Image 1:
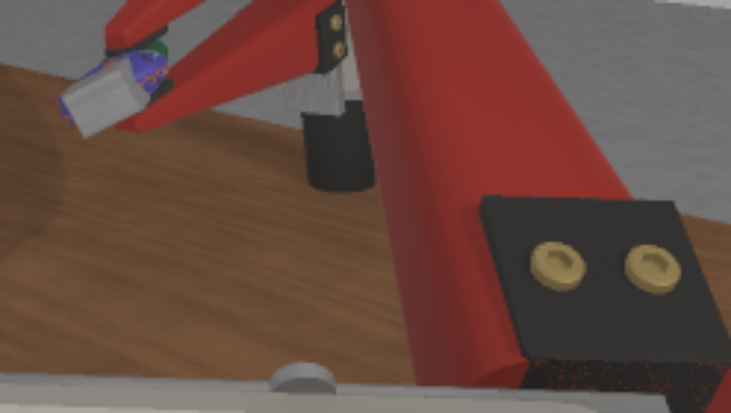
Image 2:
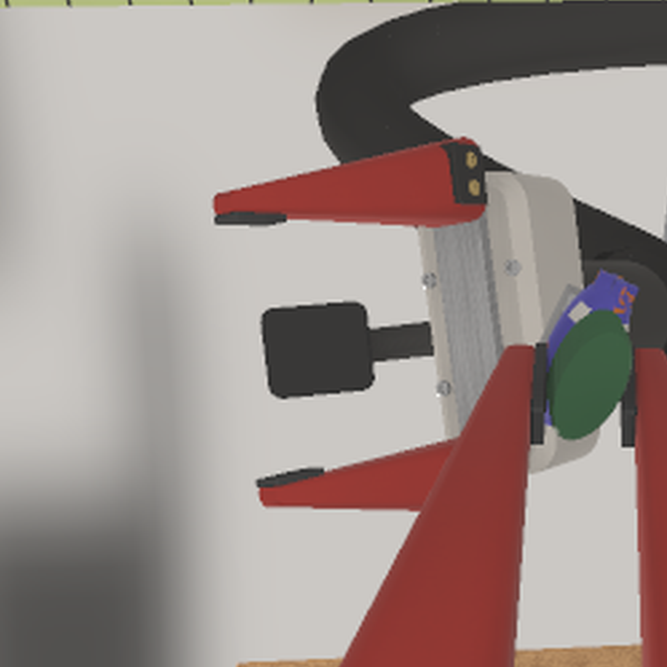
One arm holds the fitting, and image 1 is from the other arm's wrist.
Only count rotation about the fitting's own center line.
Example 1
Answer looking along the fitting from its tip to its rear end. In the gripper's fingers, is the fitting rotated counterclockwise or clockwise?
Counterclockwise
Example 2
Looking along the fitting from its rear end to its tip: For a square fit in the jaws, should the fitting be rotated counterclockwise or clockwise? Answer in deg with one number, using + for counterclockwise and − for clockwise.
+25
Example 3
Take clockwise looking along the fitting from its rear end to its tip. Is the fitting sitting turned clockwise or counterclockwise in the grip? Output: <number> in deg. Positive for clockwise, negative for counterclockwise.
+25
